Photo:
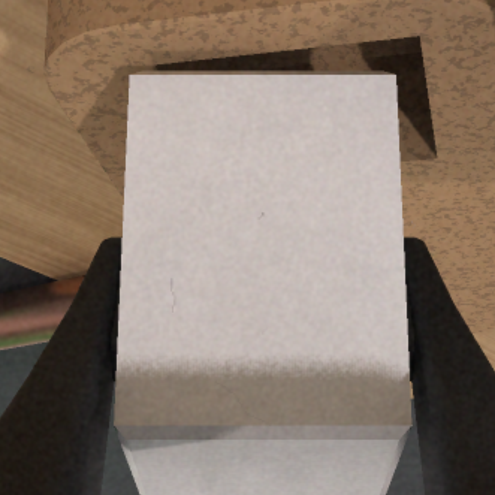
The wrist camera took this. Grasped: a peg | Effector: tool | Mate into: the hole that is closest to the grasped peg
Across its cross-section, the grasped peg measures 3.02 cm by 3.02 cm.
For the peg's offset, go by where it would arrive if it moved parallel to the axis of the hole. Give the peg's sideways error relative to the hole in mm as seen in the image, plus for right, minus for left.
-5 mm
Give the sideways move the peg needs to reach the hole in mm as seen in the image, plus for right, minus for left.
+5 mm
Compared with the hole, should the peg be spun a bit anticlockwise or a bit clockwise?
anticlockwise
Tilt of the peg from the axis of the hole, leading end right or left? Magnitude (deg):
0°
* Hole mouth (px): (306, 115)
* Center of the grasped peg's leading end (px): (262, 130)
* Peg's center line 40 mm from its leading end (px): (262, 442)
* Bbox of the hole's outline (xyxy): [154, 36, 437, 179]
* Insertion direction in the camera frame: [-0.01, -0.93, 0.36]
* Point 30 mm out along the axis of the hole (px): (311, 341)
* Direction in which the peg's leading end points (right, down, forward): [0.00, -0.93, 0.38]
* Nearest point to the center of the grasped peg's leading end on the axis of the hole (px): (306, 131)
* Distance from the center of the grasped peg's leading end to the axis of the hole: 5 mm
